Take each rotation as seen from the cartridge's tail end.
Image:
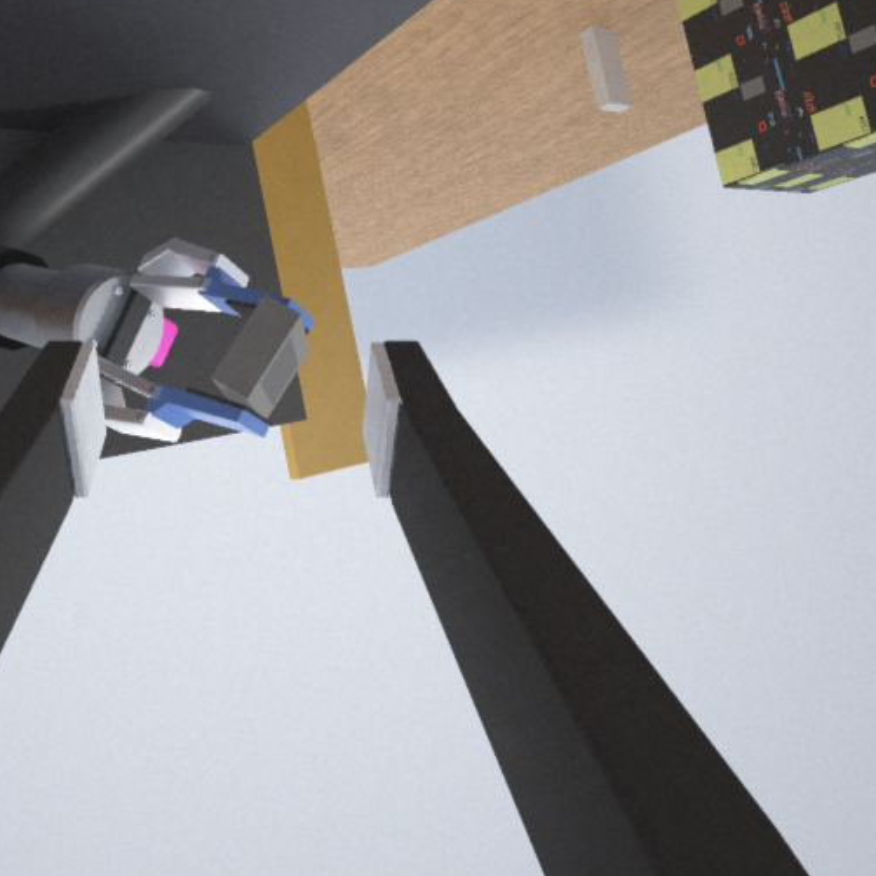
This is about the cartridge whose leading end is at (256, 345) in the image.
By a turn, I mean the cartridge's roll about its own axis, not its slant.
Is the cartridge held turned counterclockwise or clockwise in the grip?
Counterclockwise
